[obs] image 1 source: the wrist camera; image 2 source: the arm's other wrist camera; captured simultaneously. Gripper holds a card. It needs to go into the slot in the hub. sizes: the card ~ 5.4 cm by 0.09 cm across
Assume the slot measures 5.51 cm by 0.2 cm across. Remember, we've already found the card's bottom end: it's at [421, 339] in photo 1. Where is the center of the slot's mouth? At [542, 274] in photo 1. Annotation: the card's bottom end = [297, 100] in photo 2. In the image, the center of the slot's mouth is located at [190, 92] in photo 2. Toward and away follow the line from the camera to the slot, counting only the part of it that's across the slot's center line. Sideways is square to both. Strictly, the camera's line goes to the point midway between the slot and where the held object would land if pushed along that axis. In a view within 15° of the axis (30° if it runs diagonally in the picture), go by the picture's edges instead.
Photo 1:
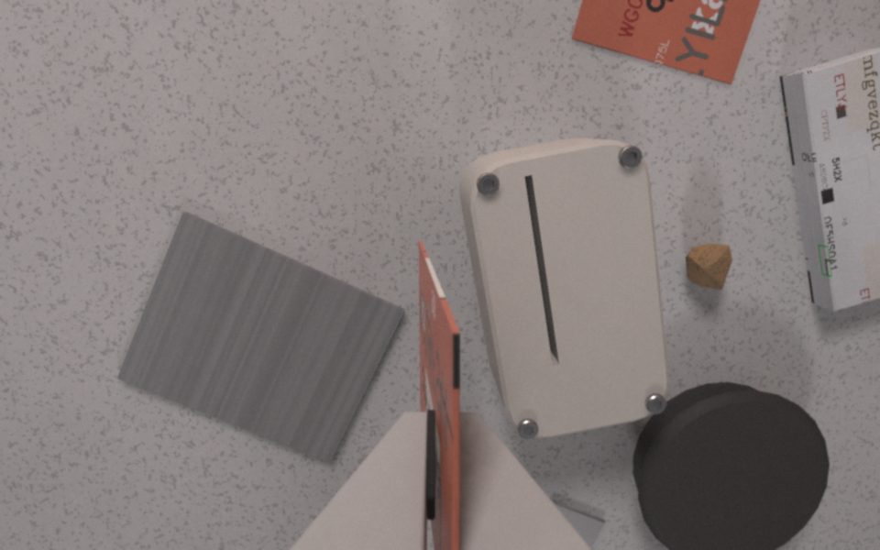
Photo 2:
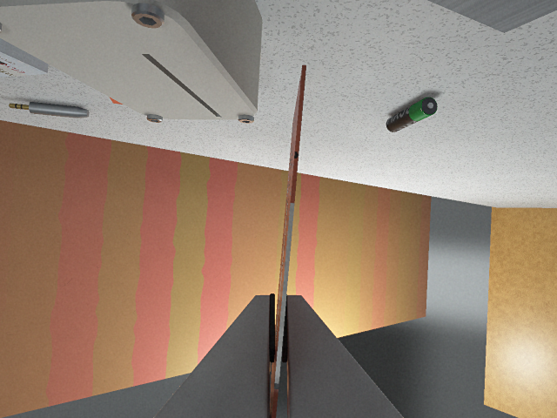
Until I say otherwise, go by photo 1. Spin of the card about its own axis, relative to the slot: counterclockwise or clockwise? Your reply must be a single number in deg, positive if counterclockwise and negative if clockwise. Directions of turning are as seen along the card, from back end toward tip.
-11
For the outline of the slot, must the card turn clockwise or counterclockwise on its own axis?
Counterclockwise
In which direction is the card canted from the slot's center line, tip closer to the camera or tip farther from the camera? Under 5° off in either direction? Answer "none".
none
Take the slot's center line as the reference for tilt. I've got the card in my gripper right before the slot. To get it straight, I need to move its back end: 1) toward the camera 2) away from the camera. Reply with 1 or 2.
2
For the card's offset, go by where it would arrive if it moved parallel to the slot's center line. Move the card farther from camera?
No
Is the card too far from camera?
Yes
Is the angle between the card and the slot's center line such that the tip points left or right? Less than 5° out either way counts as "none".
none
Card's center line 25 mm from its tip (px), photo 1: [426, 371]
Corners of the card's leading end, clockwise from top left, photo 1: [418, 245], [422, 245], [423, 427], [420, 427]
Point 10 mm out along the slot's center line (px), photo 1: [551, 283]
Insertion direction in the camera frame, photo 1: [-0.06, -0.24, 0.97]
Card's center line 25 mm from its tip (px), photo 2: [290, 190]
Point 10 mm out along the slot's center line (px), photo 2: [188, 123]
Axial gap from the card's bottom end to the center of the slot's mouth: 5.9 mm
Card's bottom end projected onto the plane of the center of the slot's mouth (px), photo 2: [299, 79]
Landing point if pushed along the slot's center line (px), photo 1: [420, 332]
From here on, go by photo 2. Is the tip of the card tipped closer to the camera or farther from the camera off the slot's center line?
Closer
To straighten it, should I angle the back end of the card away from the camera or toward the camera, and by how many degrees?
Toward the camera, 3 degrees
